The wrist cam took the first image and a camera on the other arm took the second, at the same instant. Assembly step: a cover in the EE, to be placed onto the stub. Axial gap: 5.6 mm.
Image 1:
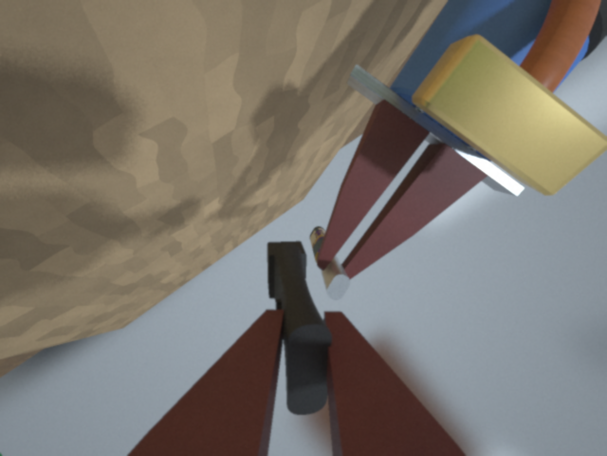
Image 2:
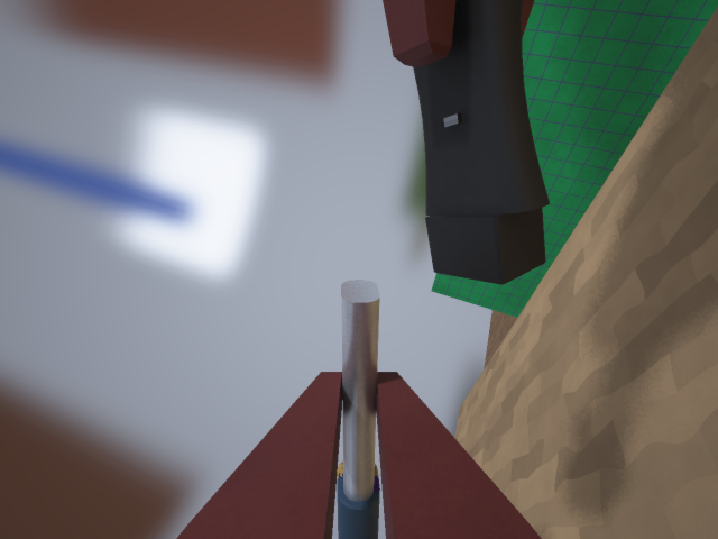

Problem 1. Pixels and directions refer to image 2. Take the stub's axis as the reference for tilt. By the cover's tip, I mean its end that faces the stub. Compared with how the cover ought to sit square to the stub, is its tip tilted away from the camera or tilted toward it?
Toward it

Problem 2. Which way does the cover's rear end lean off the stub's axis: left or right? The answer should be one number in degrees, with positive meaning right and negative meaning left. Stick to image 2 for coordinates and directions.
-13

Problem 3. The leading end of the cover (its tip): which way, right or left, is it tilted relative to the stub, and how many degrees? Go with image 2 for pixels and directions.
Right, 13°

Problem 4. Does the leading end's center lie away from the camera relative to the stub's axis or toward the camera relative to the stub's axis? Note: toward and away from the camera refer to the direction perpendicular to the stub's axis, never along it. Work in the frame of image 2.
away

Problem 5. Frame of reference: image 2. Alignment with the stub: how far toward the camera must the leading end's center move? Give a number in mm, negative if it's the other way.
8.8

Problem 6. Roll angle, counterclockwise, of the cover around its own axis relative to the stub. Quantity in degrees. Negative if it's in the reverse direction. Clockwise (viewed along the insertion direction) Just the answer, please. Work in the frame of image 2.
29

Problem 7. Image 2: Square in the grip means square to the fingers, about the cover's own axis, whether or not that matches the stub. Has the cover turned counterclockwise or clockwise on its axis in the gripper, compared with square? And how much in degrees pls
clockwise, 1°
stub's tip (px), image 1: (338, 287)
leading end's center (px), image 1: (284, 261)
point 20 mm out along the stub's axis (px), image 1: (344, 303)
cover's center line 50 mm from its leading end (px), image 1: (298, 326)
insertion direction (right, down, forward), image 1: [-0.02, -0.16, 0.99]
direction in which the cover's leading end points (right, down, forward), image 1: [-0.16, -0.33, 0.93]
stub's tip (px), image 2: (359, 290)
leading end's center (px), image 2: (486, 267)
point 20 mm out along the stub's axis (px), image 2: (360, 213)
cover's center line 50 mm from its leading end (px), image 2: (461, 53)
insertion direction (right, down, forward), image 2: [-0.01, 0.94, 0.34]
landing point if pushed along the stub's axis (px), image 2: (483, 287)
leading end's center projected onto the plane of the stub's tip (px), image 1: (284, 258)
